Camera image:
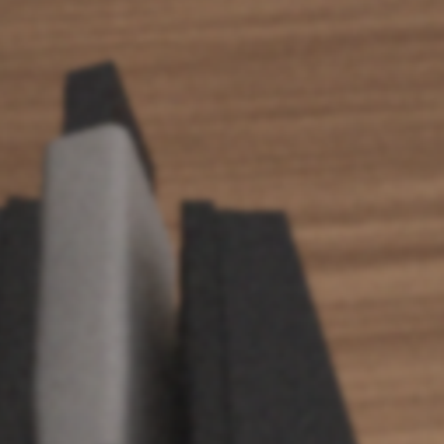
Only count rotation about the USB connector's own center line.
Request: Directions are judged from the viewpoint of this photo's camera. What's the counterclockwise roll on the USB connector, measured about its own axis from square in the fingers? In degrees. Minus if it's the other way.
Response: 19

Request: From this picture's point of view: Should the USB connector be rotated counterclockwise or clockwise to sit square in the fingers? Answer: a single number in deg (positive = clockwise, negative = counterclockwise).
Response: 19

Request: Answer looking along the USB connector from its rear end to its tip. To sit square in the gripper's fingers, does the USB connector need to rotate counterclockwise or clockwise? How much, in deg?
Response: clockwise, 19°

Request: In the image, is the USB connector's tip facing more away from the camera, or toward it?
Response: away
